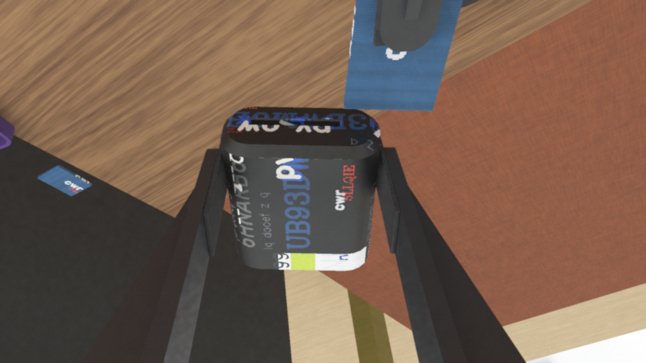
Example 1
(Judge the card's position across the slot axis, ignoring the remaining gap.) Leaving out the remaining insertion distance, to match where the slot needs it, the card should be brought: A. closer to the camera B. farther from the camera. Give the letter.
A

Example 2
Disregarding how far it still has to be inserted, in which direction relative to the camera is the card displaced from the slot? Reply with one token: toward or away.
away

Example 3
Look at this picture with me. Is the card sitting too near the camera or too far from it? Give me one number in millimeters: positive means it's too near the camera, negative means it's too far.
-3.6 mm

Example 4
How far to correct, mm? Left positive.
24.9 mm

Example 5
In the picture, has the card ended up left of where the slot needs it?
No

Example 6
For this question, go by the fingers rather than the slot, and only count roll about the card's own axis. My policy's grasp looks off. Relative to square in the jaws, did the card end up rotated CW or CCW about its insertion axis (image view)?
CW

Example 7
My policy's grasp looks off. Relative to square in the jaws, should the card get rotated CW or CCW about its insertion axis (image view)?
CCW

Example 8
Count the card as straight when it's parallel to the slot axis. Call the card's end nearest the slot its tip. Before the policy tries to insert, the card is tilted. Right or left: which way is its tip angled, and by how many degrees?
Left, 3 degrees

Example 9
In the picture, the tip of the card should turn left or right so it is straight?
right

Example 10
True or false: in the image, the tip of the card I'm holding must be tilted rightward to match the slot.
True

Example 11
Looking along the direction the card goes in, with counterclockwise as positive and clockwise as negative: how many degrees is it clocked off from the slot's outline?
3°

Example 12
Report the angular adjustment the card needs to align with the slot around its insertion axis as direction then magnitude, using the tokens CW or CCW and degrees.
CW 3

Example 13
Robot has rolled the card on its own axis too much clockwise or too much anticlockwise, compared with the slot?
anticlockwise

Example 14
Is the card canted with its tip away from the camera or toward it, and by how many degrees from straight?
Tip away from the camera, 4°

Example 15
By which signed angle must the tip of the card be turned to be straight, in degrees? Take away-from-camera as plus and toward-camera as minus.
-4°

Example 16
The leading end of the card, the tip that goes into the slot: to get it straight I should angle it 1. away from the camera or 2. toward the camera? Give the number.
2
